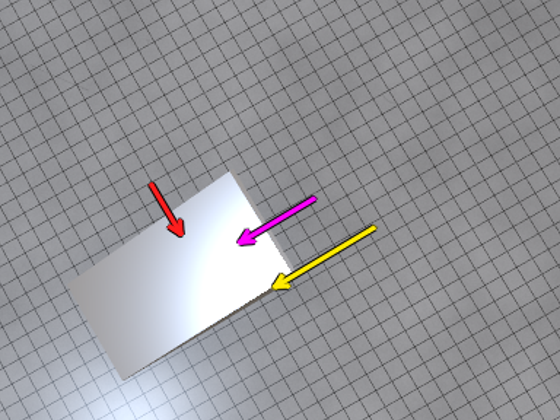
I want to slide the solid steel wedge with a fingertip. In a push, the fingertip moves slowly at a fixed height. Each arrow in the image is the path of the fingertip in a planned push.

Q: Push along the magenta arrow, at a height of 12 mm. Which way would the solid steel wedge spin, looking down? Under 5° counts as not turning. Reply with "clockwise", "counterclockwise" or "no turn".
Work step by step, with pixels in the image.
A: The push goes from [313, 198] to [240, 242].
In the image, it goes mostly left.
The center of mass is at [201, 266].
The push's line passes through the center of mass.
Pushing left, through the center of mass, slides it with almost no turn.
Answer: no turn
